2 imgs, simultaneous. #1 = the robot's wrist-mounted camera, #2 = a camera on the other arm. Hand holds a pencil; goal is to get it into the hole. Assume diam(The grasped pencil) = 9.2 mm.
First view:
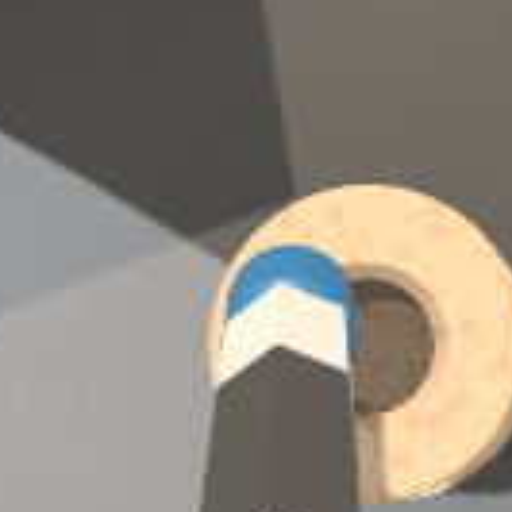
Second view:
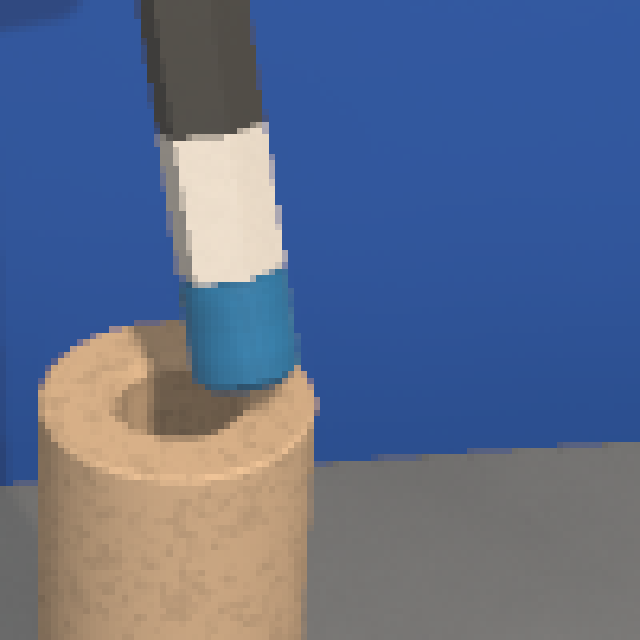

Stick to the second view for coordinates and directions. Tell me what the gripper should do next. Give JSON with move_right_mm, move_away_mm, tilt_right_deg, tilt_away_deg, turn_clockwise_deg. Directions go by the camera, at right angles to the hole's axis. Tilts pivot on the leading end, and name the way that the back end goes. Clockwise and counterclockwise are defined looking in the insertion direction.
{"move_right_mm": -5.8, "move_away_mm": 1.6, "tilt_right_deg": 10, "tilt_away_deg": -19, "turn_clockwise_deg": 0}
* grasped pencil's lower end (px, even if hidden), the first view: [290, 303]
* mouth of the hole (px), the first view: [365, 346]
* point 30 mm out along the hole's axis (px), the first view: [333, 335]
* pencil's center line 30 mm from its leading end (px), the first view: [285, 466]
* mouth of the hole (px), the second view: [177, 396]
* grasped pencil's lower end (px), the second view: [247, 380]
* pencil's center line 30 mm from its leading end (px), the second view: [196, 32]
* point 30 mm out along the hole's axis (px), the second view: [186, 90]
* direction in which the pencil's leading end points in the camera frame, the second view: [0.11, 0.96, 0.26]
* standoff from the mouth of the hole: 3.0 mm
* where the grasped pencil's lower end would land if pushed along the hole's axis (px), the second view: [246, 409]
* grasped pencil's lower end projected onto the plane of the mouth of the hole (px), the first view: [295, 304]
